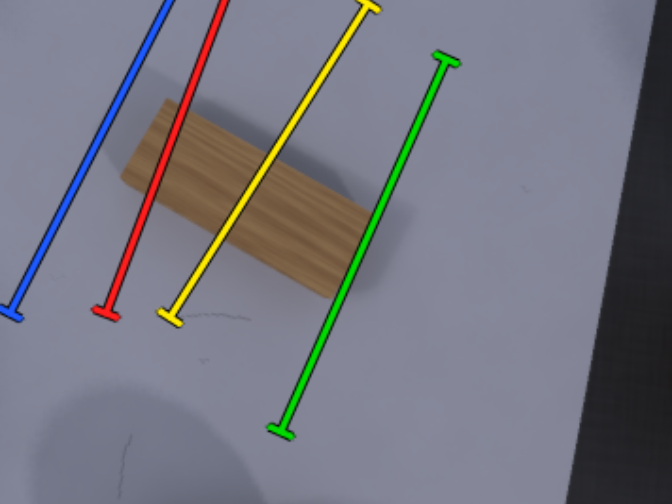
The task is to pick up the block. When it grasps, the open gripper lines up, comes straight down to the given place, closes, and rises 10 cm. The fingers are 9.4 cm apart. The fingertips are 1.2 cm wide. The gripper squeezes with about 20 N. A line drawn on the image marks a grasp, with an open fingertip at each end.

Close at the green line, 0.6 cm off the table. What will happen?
It's held firmly, and lifts cleanly.
